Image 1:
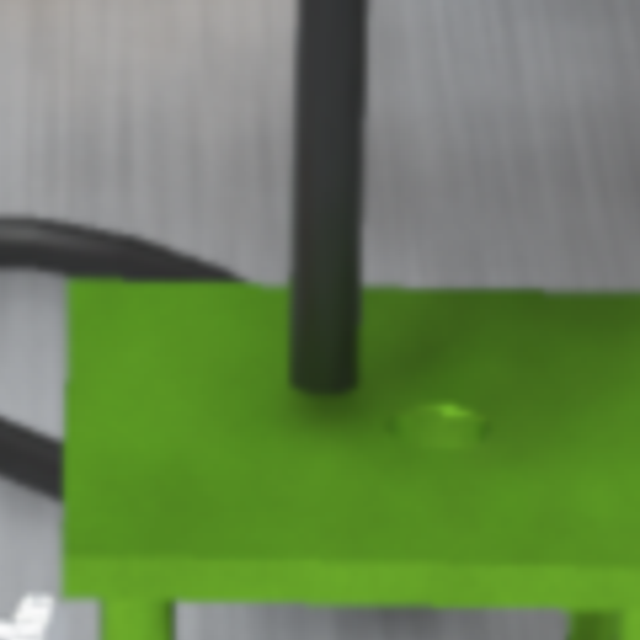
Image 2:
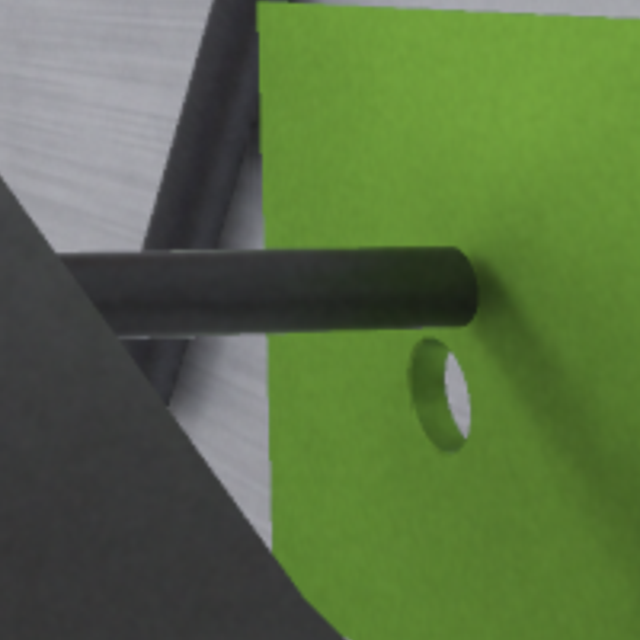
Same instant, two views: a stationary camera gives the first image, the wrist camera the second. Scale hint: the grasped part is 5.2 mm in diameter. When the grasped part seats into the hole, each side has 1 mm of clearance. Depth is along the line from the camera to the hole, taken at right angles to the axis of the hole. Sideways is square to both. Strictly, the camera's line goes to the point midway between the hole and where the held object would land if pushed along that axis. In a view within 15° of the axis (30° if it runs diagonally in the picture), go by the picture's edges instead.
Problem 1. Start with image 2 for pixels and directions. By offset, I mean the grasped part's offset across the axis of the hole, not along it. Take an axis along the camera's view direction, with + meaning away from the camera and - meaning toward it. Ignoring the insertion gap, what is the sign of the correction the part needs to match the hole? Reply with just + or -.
+
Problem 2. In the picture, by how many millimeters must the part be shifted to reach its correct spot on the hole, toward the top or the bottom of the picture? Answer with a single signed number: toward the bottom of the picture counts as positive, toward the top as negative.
+7 mm
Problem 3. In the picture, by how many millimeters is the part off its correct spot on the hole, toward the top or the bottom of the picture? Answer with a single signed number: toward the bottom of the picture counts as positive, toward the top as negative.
-7 mm
